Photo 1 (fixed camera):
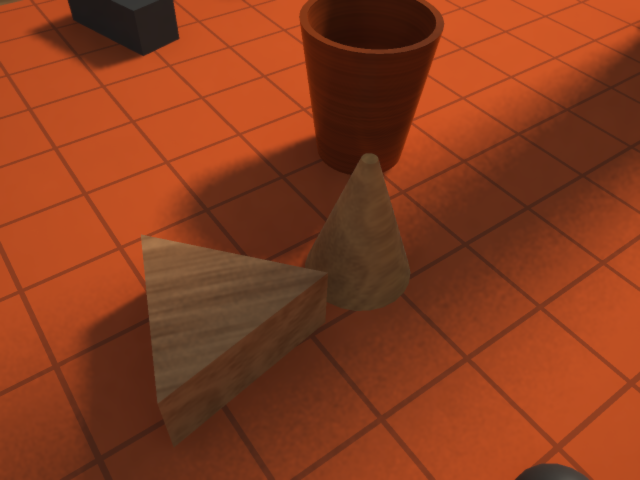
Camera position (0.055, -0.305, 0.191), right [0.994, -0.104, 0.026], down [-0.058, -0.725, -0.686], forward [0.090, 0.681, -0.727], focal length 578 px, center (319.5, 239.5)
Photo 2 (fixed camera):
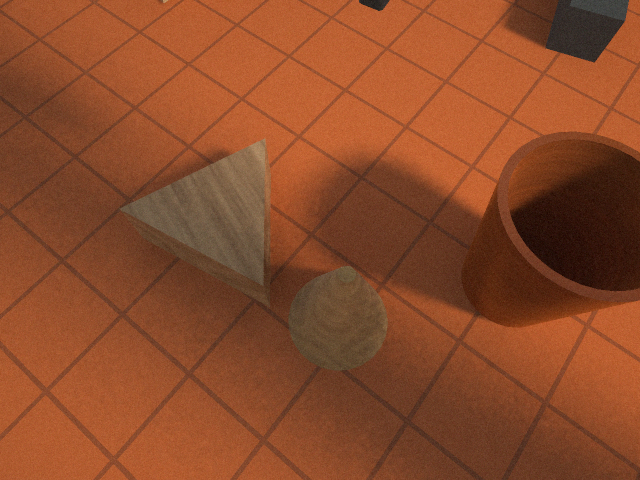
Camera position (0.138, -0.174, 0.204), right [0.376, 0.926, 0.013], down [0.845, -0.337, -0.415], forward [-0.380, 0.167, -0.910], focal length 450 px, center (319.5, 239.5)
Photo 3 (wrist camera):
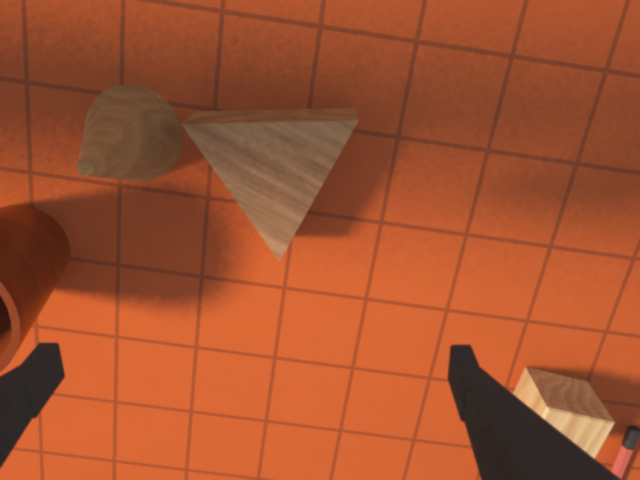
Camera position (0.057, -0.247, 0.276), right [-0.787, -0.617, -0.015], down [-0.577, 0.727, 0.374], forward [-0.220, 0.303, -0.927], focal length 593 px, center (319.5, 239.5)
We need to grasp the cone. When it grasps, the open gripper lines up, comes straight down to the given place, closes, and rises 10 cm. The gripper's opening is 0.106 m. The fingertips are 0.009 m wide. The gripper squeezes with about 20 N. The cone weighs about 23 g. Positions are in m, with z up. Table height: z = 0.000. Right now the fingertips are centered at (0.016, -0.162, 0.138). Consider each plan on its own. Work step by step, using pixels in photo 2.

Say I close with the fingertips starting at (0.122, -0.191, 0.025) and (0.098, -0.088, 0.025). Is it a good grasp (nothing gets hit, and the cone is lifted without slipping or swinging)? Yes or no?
Open fingertips: (255, 420) and (466, 267)
Their height above the table: 0.025 m
Way in: a finger hits the cup at (501, 203).
Answer: No

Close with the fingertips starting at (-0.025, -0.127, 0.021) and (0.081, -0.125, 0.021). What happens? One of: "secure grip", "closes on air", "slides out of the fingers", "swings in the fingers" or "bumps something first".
Open fingertips: (282, 92) and (368, 265)
Their height above the table: 0.021 m
Way in: a finger hits the cone at (362, 278).
Answer: bumps something first

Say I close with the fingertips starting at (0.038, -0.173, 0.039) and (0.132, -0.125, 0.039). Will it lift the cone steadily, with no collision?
Open fingertips: (227, 200) and (436, 370)
Their height above the table: 0.039 m
Way in: clear.
The fingers overlap it by 0.022 m from their tips.
Width at the pads: 0.019 m
Once gripped, the pads press on it about 20° from head-on.
Weight: about 23 g
Center of mass: (340, 309), 0.000 m horizontally from the middle of where it's gripped
The pads can hold that.
Answer: Yes

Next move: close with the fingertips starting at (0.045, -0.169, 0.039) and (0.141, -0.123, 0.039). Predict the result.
Open fingertips: (241, 212) and (451, 392)
Their height above the table: 0.039 m
Way in: clear.
The fingers overlap it by 0.022 m from their tips.
Width at the pads: 0.019 m
Once gripped, the pads press on it about 20° from head-on.
Weight: about 23 g
Center of mass: (340, 309), 0.002 m horizontally from the middle of where it's gripped
The pads can hold that.
Answer: It's held firmly, and lifts cleanly.
